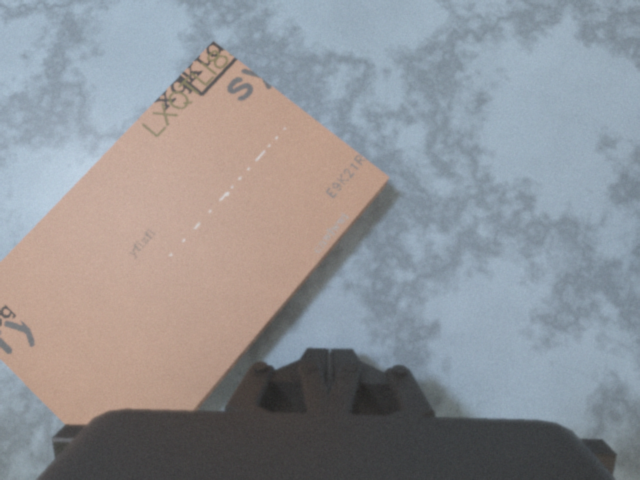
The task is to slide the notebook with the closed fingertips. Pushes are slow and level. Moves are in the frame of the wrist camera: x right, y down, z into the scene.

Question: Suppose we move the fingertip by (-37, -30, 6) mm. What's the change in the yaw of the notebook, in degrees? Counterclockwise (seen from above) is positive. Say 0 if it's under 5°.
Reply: 0
